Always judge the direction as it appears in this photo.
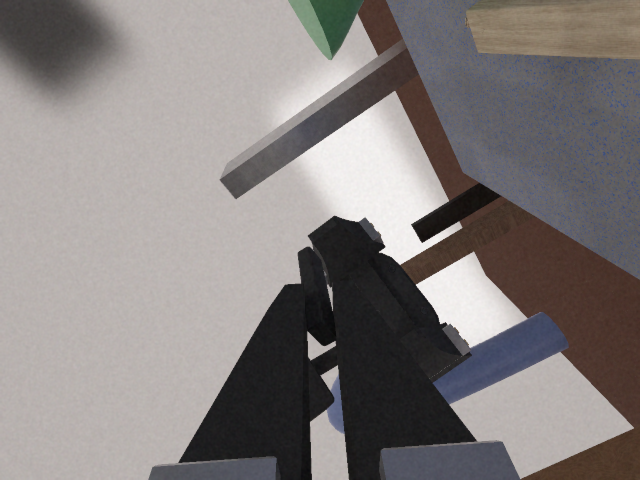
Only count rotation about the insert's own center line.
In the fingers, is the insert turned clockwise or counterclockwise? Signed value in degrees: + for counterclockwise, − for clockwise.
+29
